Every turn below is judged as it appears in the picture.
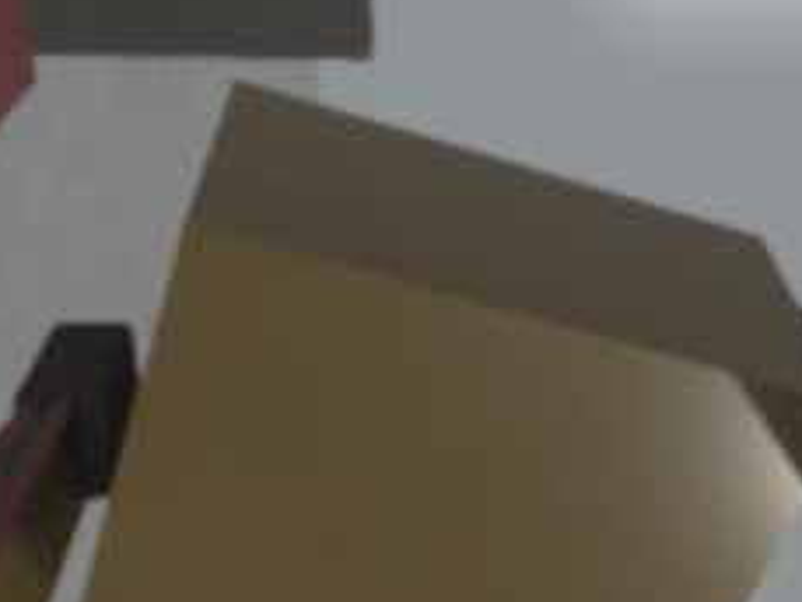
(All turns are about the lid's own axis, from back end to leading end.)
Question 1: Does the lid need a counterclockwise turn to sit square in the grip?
Yes
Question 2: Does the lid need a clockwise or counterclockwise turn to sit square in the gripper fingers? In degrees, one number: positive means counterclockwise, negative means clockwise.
19
